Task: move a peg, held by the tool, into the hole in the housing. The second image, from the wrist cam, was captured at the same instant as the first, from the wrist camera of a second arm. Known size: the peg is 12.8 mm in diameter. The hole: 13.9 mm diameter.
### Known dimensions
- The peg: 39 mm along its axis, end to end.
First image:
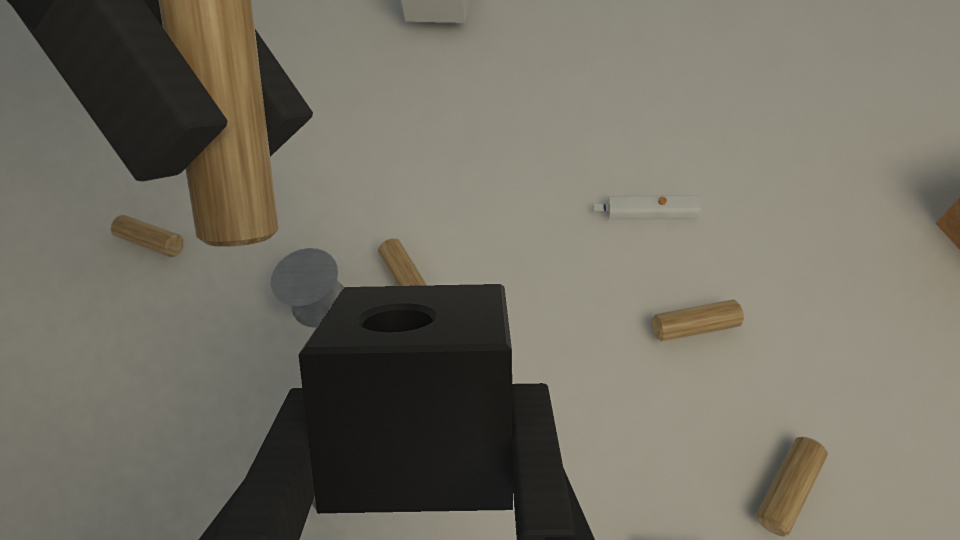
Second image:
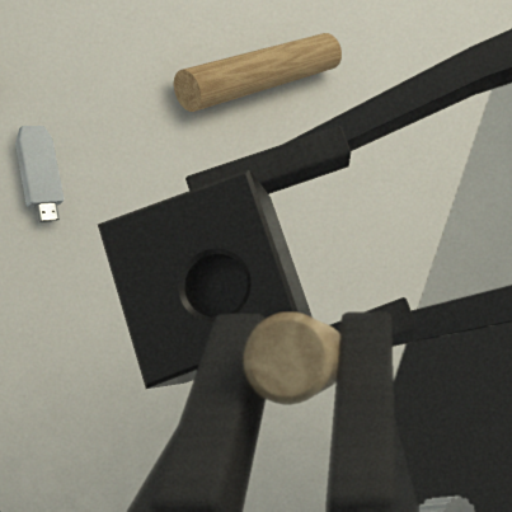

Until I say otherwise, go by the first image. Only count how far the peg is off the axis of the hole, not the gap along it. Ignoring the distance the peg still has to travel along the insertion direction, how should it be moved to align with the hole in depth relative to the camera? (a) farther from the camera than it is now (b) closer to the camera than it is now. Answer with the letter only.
a
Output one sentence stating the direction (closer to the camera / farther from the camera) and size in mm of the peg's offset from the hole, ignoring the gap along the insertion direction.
The peg is 10.7 mm closer to the camera.
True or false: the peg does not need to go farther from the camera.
False
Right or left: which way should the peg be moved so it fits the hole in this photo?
right
